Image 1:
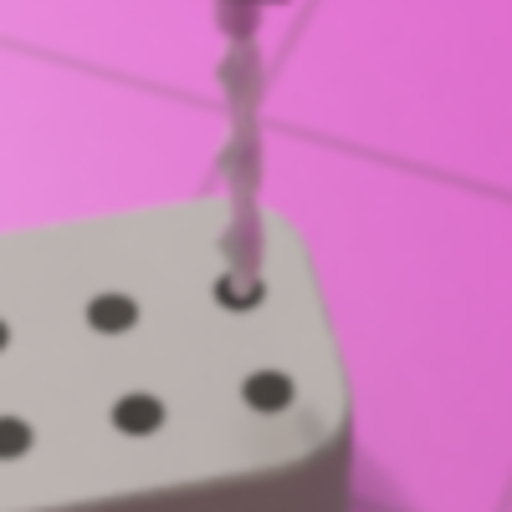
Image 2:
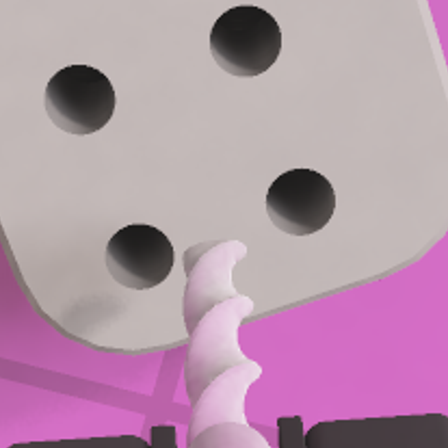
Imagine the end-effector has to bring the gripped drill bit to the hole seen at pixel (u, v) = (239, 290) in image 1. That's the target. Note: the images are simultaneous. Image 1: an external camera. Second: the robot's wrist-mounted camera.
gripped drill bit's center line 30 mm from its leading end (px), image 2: [225, 405]
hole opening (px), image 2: [300, 202]
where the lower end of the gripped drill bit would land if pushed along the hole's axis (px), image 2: [211, 214]
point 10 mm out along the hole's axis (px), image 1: [240, 227]
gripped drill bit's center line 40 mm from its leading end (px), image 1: [238, 7]
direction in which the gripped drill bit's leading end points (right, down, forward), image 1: [-0.01, 0.80, 0.60]

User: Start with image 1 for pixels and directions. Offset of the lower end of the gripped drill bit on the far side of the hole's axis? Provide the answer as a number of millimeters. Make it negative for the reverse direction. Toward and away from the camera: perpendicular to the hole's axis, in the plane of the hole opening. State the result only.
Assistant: -7.1

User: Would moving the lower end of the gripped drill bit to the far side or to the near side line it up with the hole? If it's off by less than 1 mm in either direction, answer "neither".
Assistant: far side
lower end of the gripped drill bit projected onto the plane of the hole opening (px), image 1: [241, 344]
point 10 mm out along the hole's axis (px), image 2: [309, 241]
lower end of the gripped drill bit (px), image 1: [241, 280]
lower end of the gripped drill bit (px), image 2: [214, 254]

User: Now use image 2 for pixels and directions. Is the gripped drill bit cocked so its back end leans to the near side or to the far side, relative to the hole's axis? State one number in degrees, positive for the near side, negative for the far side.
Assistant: 1

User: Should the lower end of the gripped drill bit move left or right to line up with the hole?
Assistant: right

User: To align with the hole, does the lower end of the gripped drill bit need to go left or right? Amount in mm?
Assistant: right, 7.1 mm
